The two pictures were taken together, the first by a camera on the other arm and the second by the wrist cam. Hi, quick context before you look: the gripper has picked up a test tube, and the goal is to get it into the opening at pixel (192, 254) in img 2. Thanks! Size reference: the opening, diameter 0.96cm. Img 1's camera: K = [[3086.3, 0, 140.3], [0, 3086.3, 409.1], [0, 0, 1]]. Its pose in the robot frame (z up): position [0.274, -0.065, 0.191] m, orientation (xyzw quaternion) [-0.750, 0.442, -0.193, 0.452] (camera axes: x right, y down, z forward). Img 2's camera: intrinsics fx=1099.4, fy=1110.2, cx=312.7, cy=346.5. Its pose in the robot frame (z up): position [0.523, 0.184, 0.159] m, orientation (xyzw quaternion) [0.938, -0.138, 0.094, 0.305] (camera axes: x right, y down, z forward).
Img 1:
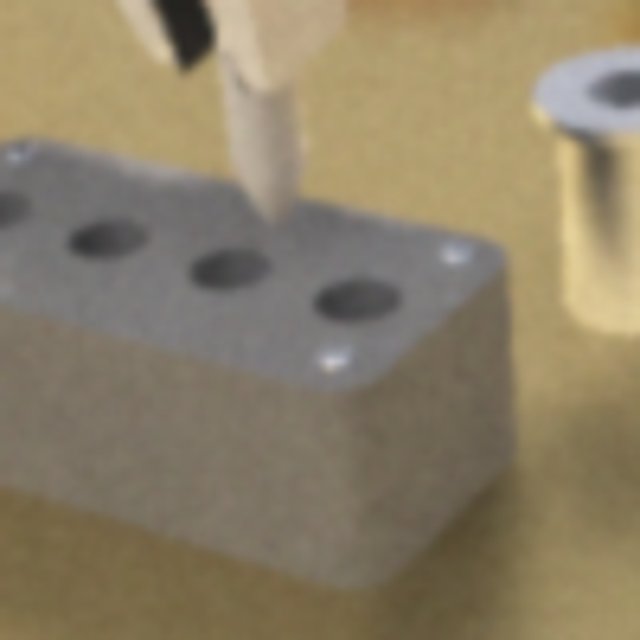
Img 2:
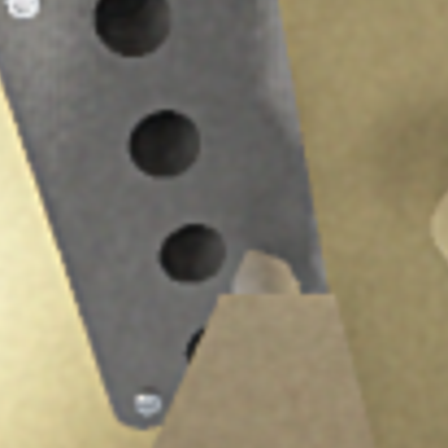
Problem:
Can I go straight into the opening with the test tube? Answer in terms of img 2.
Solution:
Not yet. Tilt the test tube's back end 2° right, pivoting on its tip. Move the test tube 7.7 mm left and 2.5 mm closer to the camera. Then push it straight in.
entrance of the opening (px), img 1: (229, 269)
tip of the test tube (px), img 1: (277, 223)
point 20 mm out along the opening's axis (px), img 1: (212, 108)
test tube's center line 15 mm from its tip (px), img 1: (264, 105)
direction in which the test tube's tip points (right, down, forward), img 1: [0.12, 0.83, 0.55]
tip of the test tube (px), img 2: (252, 256)
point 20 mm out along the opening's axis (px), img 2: (220, 331)
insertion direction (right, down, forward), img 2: [-0.26, -0.55, 0.80]
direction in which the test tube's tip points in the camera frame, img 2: [-0.23, -0.56, 0.79]
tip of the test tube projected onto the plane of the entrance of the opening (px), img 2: (249, 248)
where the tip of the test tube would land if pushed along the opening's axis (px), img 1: (279, 240)
